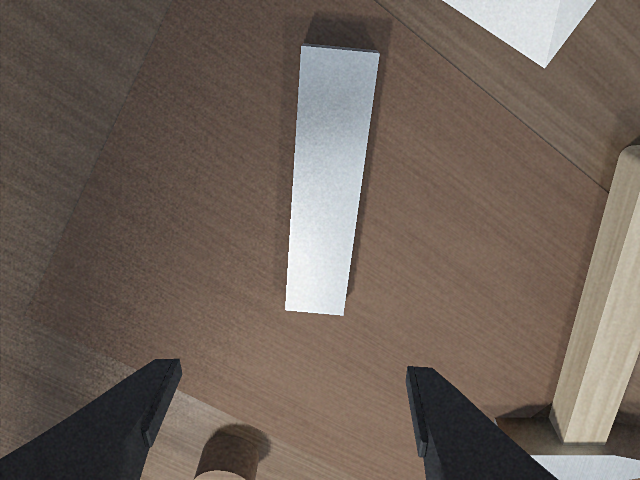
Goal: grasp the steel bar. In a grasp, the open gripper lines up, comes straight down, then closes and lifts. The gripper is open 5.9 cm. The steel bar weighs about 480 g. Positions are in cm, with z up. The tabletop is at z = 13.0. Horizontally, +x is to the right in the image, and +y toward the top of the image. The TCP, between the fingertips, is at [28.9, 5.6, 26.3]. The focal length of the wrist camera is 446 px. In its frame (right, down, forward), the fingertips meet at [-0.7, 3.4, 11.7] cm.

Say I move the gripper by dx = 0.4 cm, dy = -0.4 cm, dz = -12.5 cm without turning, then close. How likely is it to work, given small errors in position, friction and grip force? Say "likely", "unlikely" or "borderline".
likely

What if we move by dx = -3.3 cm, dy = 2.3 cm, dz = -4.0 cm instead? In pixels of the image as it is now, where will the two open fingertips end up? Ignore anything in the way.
[106, 220] and [290, 224]

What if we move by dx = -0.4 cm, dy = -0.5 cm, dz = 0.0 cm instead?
[171, 379] and [390, 386]

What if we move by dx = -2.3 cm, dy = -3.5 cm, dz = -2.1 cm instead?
[148, 395] and [319, 401]

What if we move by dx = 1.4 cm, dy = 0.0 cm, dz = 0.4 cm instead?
[230, 377] and [463, 385]
